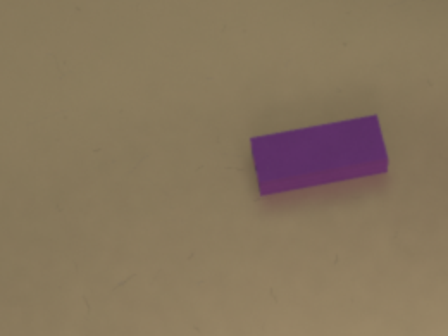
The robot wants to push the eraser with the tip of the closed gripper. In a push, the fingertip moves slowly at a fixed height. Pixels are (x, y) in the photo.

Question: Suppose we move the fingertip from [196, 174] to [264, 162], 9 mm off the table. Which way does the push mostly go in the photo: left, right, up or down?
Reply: right

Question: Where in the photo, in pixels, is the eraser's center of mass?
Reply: [319, 155]

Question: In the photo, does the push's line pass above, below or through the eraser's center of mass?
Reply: Through it

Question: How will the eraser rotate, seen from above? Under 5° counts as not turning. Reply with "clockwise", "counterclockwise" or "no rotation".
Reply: no rotation
